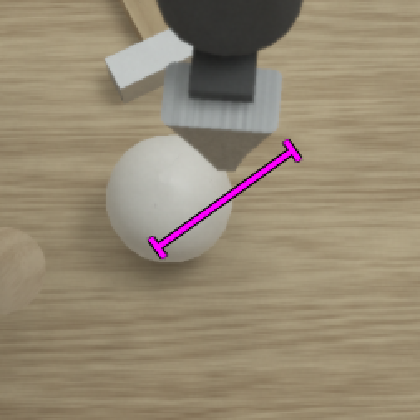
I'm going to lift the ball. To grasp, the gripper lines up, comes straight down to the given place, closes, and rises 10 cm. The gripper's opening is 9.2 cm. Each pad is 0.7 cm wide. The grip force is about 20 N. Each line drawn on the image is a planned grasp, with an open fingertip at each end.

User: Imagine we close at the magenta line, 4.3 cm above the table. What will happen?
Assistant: A finger hits the ball on the way in.
